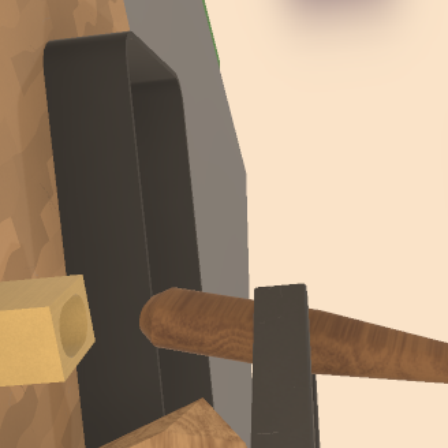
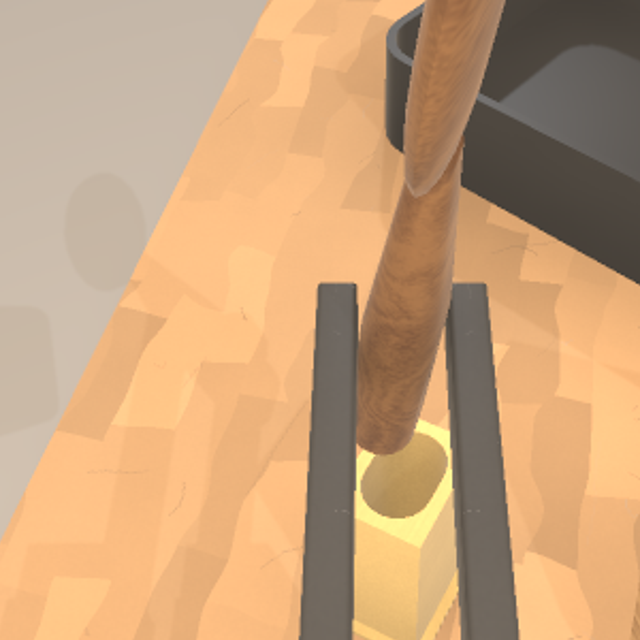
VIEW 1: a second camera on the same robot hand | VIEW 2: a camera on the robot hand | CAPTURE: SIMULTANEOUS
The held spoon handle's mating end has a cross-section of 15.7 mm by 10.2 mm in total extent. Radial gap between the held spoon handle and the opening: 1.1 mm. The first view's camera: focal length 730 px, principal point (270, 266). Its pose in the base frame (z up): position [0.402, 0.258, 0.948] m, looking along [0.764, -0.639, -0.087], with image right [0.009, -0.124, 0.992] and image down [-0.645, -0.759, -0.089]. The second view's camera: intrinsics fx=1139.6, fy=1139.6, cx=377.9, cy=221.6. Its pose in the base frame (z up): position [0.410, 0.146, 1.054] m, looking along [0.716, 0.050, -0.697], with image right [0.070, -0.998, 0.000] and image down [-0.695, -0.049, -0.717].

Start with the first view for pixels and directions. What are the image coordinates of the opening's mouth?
(74, 325)
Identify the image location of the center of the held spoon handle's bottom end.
(148, 313)
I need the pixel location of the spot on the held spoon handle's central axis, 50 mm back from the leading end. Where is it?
(376, 351)
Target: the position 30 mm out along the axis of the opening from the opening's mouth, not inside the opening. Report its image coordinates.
(205, 314)
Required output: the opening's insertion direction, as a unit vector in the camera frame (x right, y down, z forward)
[-0.99, 0.09, 0.09]
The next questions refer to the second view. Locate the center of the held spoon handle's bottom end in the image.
(385, 416)
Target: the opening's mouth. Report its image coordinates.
(404, 473)
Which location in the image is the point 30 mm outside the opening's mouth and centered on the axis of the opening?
(407, 361)
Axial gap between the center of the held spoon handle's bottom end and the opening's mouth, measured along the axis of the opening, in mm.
18.0 mm
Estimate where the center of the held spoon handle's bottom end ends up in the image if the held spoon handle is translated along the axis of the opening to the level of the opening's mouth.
(385, 481)
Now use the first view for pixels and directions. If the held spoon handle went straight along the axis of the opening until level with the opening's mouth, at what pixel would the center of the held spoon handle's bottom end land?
(68, 320)
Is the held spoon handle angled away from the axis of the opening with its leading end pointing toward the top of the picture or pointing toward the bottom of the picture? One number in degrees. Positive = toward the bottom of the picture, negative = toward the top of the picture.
-13
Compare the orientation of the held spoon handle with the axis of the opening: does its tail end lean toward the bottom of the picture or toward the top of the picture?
Down
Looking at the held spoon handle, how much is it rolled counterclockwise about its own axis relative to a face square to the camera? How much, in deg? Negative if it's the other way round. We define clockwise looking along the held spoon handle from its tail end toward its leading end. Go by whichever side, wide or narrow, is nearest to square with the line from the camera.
34
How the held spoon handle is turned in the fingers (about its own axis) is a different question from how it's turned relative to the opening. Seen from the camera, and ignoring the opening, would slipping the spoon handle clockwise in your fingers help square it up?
No
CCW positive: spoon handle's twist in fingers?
-18°
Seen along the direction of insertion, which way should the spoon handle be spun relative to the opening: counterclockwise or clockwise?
It should be spun clockwise.
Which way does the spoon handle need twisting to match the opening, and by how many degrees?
Clockwise, 11°
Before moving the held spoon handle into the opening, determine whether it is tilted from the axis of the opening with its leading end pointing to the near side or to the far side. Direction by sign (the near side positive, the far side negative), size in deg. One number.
-7
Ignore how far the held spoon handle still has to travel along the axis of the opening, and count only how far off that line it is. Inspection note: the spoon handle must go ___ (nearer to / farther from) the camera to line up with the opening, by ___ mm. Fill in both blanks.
Farther from, 3.4 mm
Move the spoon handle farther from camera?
Yes
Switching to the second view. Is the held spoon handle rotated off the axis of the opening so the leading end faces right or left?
Left
